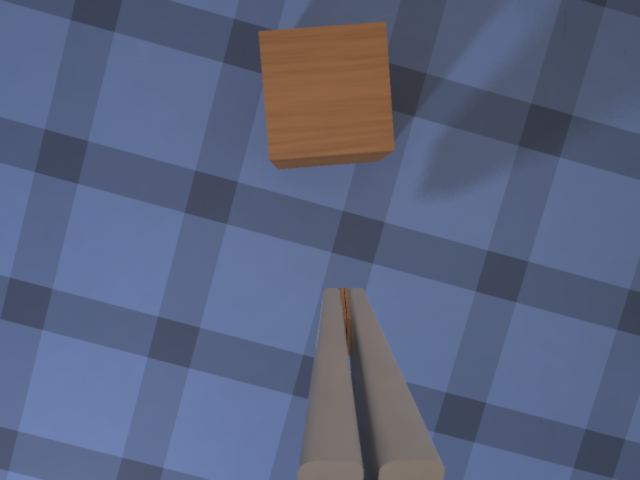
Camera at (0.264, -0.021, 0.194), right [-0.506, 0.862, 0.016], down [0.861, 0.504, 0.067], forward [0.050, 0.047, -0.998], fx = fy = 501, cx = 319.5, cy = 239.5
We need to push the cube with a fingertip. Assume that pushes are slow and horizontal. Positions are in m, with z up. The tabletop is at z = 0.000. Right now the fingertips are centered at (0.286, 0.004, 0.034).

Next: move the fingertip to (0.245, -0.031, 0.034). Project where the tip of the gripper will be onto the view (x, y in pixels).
(313, 136)

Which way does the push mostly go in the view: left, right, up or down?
up

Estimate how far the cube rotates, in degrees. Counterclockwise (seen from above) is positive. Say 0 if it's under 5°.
-7

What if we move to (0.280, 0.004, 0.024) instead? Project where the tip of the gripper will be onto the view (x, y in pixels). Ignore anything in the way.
(351, 284)

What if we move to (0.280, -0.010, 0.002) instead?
(315, 256)

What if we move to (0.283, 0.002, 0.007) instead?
(338, 281)

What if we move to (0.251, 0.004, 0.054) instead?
(411, 211)
